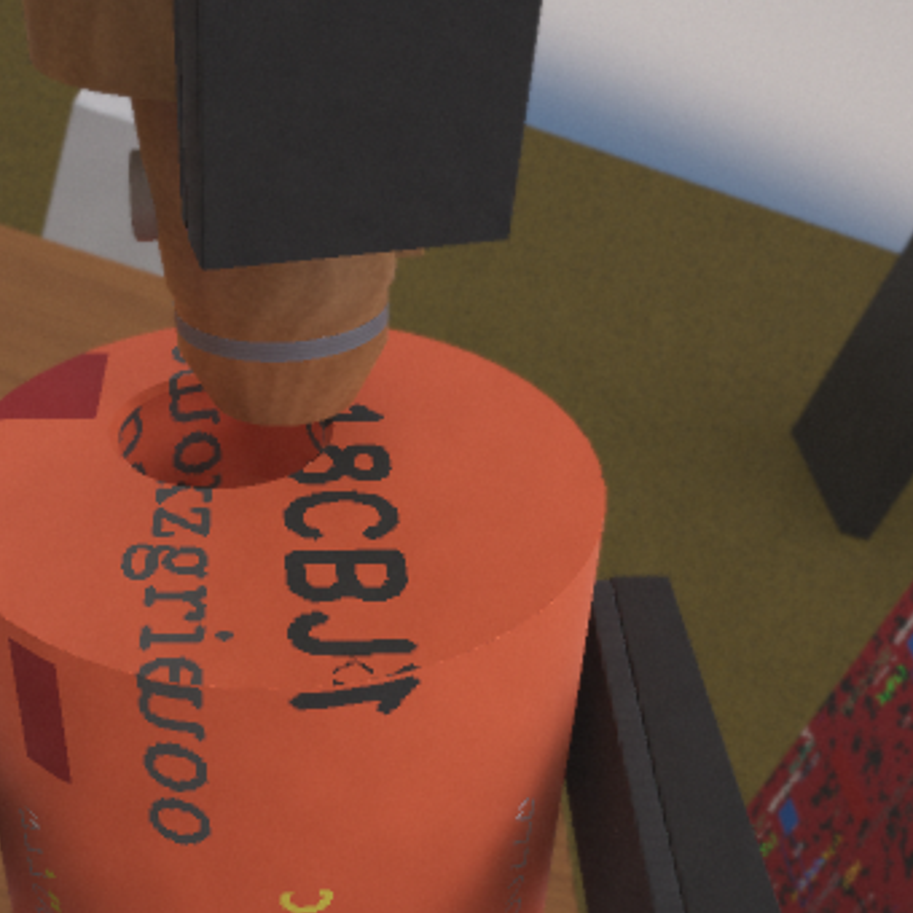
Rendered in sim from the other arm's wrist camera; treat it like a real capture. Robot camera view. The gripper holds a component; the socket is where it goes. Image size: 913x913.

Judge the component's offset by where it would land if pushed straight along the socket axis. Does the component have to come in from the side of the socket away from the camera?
Yes
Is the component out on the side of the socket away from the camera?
Yes
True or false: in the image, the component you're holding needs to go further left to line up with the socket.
True
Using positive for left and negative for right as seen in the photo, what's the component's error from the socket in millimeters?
-5.5 mm
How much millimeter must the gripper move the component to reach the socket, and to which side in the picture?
5.5 mm to the left
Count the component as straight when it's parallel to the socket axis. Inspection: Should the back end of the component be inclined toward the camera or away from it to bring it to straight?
The back end should be inclined 3° toward the camera.
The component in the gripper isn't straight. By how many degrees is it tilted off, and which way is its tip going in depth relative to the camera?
3°, tip toward the camera
